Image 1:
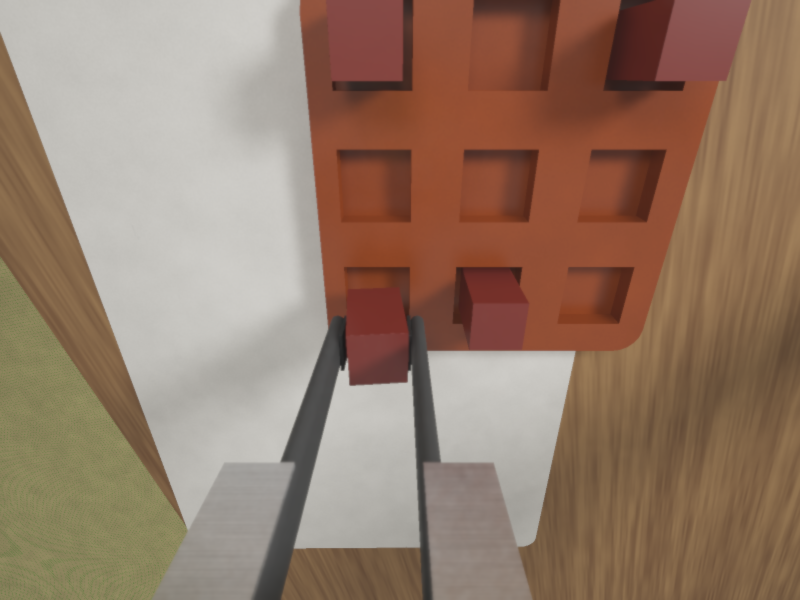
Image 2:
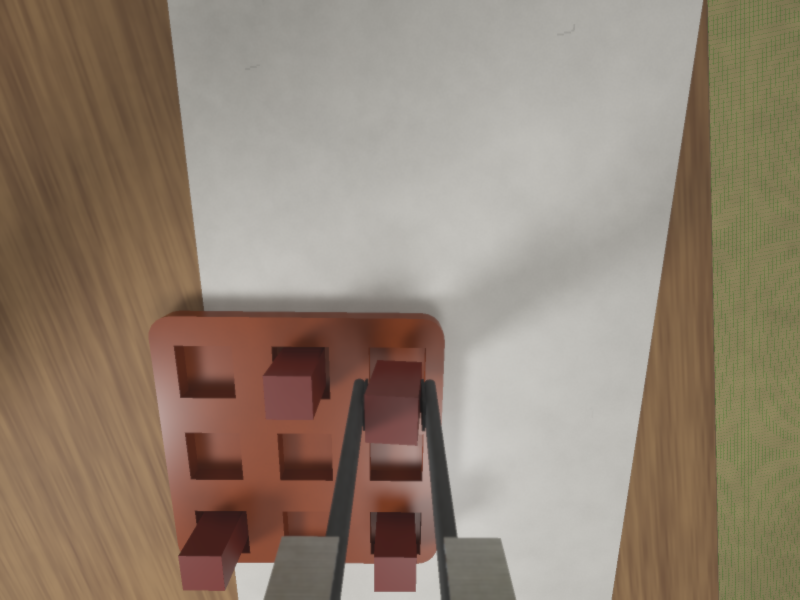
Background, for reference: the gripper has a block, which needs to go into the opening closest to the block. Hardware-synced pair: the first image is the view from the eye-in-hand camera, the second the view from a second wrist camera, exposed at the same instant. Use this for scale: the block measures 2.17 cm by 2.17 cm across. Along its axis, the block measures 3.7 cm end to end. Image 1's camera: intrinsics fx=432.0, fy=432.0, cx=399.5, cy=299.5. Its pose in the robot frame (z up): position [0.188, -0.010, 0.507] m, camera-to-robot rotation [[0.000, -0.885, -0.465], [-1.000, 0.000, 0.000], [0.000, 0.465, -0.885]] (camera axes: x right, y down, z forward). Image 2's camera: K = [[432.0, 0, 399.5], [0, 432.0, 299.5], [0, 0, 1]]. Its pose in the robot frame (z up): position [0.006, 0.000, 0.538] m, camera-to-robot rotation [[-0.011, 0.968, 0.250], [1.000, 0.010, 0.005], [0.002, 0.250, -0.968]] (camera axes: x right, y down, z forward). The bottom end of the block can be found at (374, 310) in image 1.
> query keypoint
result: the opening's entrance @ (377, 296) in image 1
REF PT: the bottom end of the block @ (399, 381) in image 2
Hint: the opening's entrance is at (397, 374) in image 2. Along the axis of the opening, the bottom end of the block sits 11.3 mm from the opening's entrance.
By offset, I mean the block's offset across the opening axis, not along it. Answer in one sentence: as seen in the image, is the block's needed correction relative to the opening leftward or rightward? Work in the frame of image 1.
Its needed correction is rightward.

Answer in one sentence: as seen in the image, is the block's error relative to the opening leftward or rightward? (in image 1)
Its error is leftward.

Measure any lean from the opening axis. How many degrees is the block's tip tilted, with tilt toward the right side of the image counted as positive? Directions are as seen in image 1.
-5°

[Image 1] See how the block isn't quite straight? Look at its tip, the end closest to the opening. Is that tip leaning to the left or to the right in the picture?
Left
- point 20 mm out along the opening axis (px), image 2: (396, 392)
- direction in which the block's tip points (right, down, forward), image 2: [0.09, -0.25, 0.96]

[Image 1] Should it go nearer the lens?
Yes
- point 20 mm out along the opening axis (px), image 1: (375, 318)
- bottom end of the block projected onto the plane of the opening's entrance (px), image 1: (375, 298)
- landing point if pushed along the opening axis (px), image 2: (399, 372)
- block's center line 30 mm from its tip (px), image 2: (392, 412)
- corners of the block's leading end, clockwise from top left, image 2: (377, 359), (422, 361), (421, 402), (377, 400)

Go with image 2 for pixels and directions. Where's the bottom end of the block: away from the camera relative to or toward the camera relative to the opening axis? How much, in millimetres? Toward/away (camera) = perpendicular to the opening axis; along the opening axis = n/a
toward, 1.2 mm

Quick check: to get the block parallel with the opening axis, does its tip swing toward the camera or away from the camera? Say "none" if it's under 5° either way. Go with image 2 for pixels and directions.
none
